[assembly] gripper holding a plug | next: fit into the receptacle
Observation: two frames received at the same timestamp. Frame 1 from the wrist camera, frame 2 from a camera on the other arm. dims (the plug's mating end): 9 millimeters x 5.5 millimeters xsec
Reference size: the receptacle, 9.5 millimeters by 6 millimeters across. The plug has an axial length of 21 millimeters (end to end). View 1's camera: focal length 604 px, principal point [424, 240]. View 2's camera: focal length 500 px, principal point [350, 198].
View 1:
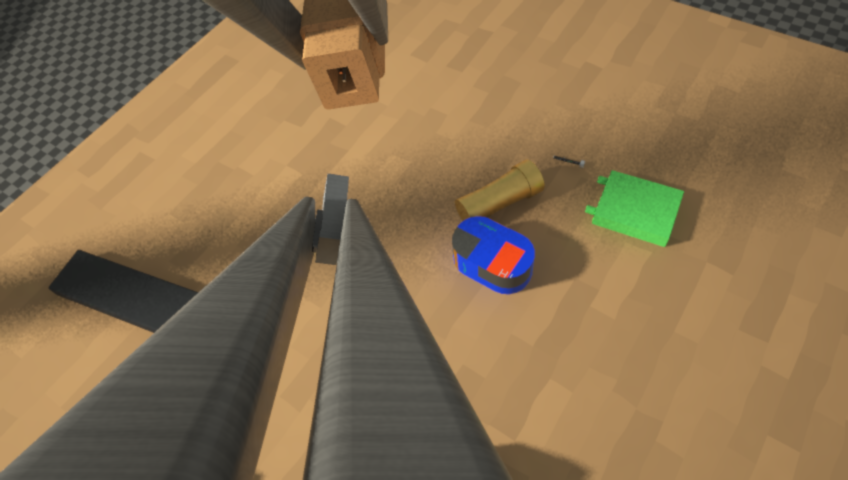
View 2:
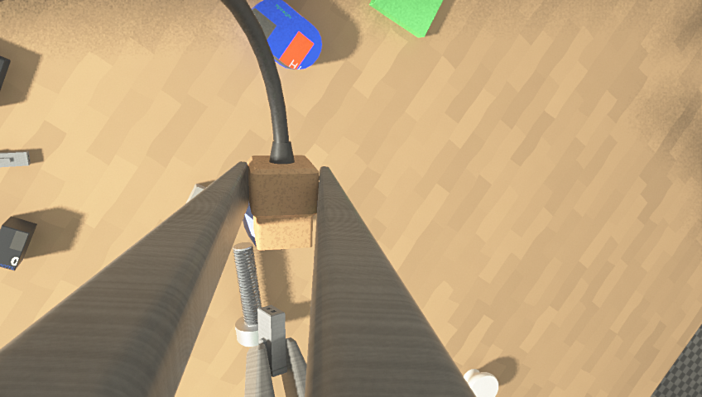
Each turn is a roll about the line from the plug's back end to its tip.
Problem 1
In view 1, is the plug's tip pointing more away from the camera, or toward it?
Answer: away

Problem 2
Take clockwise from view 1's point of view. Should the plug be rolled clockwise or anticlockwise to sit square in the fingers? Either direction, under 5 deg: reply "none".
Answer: anticlockwise

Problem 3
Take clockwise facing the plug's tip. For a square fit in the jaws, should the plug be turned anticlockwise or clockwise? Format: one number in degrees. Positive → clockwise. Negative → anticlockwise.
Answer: 8.5
